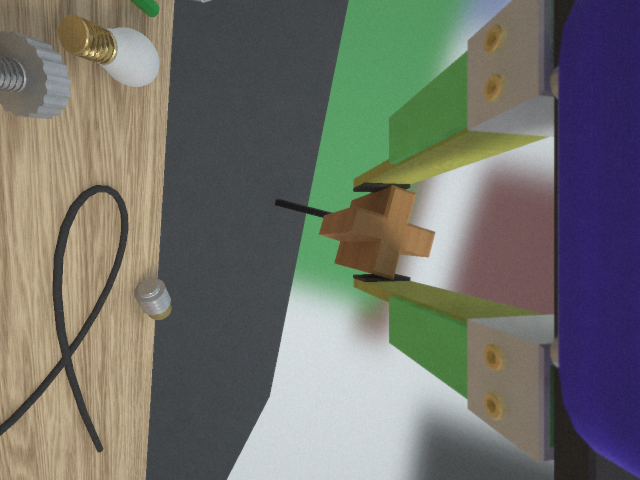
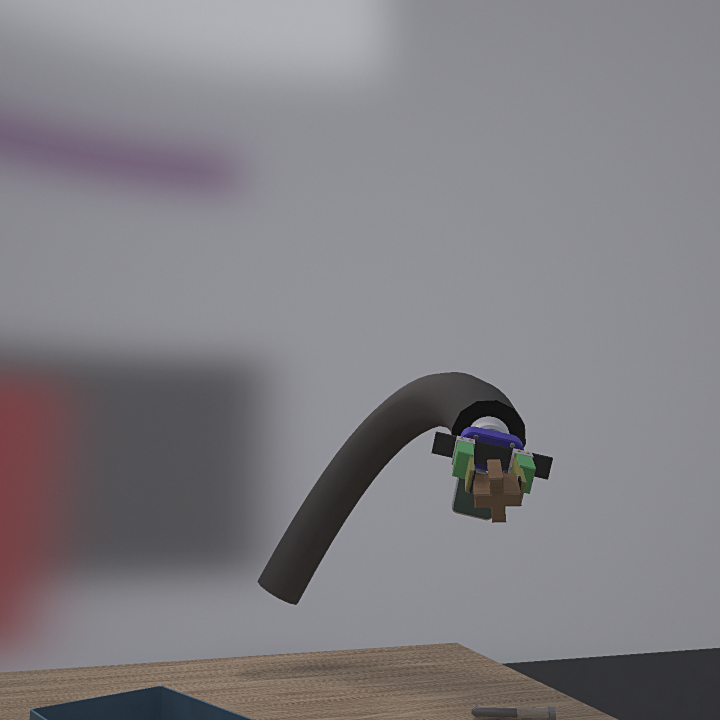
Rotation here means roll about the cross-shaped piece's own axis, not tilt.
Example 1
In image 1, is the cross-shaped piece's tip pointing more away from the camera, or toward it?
Away
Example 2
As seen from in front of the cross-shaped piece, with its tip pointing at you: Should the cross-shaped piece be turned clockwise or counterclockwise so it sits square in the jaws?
Clockwise
